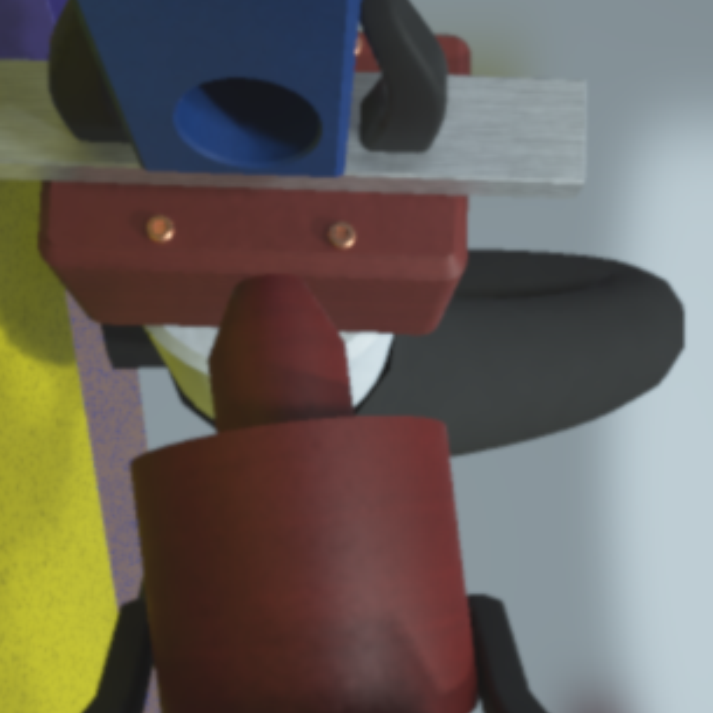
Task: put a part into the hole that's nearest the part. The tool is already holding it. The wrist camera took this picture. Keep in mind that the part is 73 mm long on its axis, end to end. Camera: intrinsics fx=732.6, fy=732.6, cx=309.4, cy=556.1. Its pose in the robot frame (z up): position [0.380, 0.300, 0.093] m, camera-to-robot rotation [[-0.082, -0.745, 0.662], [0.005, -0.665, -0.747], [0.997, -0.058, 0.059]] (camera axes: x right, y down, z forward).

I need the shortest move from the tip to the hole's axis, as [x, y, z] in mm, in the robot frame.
[2.8, -2.7, -3.7]
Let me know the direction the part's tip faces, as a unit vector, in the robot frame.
[0.74, 0.67, -0.06]
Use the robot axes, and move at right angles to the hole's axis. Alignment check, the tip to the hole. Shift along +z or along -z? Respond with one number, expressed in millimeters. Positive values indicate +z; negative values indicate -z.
-4
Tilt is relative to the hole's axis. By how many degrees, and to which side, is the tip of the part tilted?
9° to the left
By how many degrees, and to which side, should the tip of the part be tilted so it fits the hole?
9° to the right
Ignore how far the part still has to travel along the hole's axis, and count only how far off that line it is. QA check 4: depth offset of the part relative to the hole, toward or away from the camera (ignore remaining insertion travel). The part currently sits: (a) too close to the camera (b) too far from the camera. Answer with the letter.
a
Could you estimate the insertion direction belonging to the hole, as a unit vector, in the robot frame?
[0.75, 0.65, 0.09]
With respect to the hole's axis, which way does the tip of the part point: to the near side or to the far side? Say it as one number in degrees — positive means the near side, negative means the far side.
1
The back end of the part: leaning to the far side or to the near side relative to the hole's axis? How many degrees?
Far side, 1°
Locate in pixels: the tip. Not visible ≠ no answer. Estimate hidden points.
(268, 287)
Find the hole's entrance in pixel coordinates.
(248, 127)
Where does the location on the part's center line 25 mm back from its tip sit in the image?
(290, 468)
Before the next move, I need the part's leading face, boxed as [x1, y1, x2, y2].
[232, 273, 304, 300]
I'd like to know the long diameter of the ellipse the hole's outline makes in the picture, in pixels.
141 px
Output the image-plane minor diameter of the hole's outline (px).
84 px
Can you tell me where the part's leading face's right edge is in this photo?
(304, 284)
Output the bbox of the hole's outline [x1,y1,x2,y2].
[177, 80, 318, 166]
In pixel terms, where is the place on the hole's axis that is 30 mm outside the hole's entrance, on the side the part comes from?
(240, 336)
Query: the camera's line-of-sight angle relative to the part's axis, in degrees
70°
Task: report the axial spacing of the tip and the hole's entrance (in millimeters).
24 mm
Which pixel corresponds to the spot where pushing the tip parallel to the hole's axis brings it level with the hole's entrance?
(275, 112)
